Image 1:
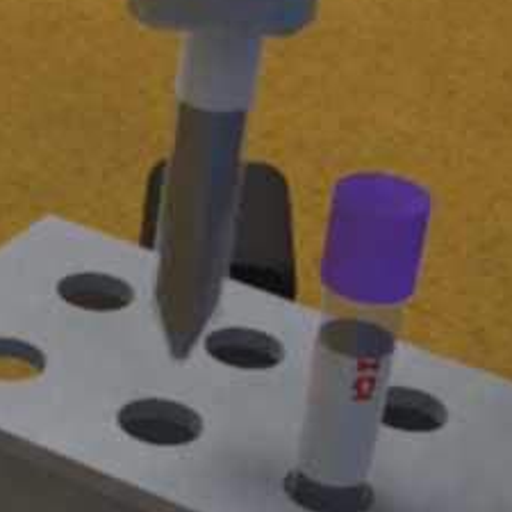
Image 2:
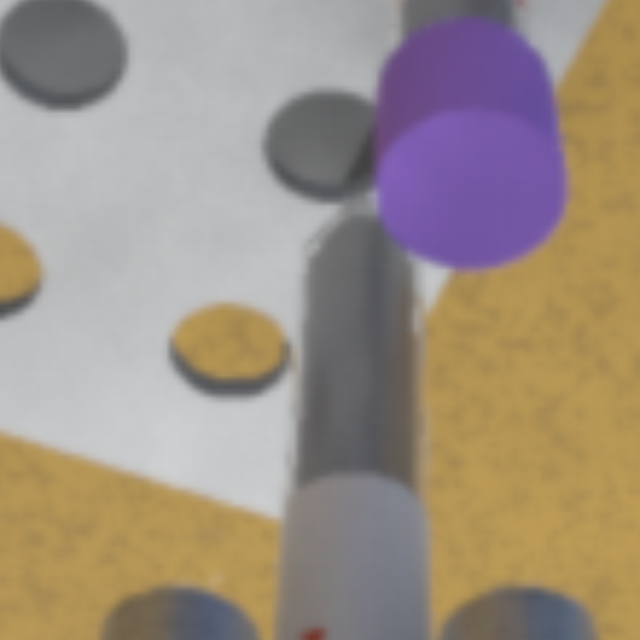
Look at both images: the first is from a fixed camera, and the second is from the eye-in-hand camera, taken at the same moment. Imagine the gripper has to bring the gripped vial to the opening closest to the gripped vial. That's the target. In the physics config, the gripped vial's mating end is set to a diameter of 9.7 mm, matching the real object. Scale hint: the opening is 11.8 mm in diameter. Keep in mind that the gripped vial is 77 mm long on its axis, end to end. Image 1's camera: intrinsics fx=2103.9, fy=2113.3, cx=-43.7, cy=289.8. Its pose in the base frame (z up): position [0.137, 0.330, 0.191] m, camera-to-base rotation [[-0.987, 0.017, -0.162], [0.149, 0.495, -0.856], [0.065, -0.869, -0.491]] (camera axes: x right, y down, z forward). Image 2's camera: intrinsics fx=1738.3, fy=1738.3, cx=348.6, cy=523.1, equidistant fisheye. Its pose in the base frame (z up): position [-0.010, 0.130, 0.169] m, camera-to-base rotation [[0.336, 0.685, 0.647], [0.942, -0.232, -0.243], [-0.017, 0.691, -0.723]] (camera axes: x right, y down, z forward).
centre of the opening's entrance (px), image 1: [160, 421]
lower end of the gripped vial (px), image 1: [178, 360]
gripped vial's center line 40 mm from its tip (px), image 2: [354, 549]
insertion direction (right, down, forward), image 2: [0.02, -0.69, 0.72]
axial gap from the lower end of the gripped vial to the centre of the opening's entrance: 12 mm
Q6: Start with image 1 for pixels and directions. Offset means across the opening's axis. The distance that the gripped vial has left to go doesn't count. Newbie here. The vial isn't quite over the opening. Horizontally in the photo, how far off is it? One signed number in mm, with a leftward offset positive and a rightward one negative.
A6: -1 mm
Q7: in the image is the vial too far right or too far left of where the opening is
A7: too far right
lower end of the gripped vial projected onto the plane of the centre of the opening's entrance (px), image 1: [168, 434]
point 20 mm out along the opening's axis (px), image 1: [177, 292]
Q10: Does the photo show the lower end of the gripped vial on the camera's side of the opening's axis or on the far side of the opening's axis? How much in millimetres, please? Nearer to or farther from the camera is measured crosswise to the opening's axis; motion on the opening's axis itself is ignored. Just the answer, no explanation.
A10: camera's side, 3 mm
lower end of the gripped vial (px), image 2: [361, 206]
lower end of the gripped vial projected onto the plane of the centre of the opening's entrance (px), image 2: [362, 134]
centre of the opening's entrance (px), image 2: [329, 147]
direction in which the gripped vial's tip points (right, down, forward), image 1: [-0.07, 0.87, 0.49]
